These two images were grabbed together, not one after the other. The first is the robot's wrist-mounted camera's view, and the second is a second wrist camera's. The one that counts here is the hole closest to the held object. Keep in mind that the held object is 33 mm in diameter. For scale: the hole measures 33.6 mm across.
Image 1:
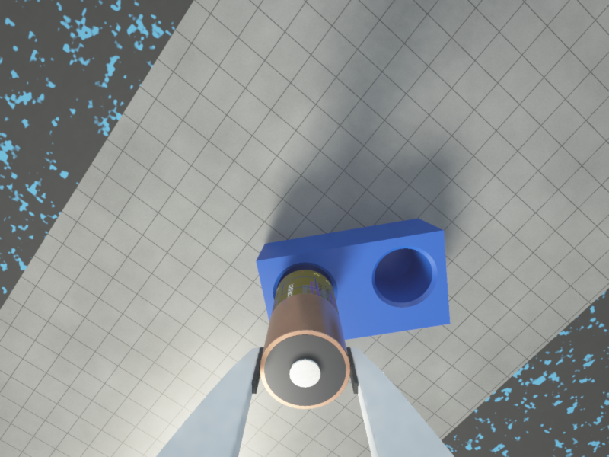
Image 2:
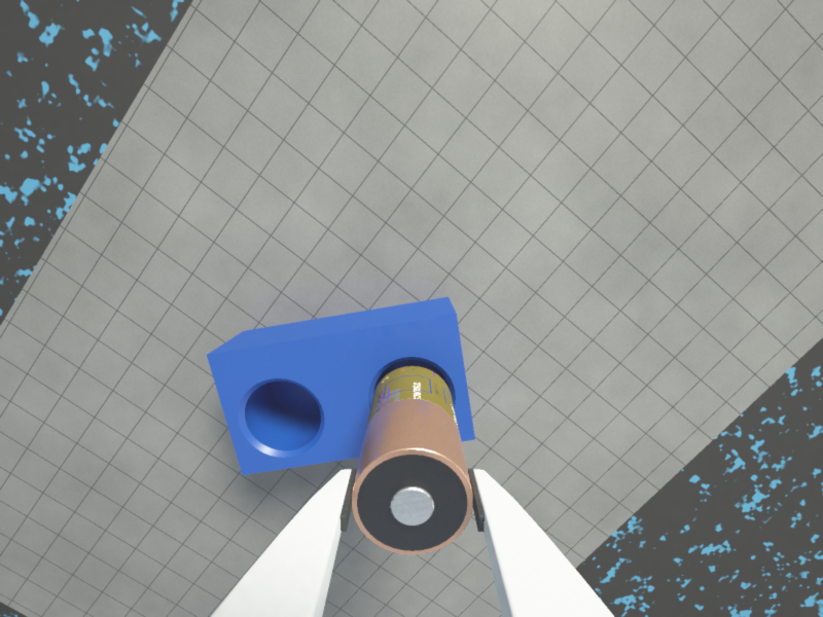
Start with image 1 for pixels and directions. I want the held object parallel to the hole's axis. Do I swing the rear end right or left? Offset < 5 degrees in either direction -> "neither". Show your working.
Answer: Leading end at (305, 297)
50 mm back along its center line: (305, 352)
If it were straight, that would be at (305, 352)
The difference has a component of 0.1 px left
At about 2.51 px/mm, that's 0.1 / 2.51 = 0.0 mm
Its rear end leans asin(0.0 / 50) = 0° that way
Answer: neither

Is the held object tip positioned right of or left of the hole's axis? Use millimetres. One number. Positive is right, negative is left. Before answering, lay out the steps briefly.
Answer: Leading end at (305, 297), hole at (305, 293)
Gap along the axis ≈ 4.9 mm
Pushed straight in, it lands at (305, 293)
Its miss has a component of 0.3 px left
Scale that way ≈ 1.72 px/mm
Offset = 0.3 / 1.72 = 0.2 mm
Answer: -0.2

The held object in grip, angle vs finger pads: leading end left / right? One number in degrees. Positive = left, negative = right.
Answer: 0
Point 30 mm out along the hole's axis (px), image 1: (305, 319)
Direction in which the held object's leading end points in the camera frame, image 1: [0.00, -0.22, 0.98]
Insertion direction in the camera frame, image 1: [0.00, -0.22, 0.98]
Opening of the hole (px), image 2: (411, 398)
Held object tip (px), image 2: (412, 403)
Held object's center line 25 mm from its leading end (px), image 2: (412, 434)
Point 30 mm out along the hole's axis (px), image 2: (411, 434)
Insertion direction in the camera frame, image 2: [0.00, -0.22, 0.98]
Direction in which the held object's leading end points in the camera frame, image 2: [0.00, -0.22, 0.98]
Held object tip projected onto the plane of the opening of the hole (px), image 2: (412, 398)
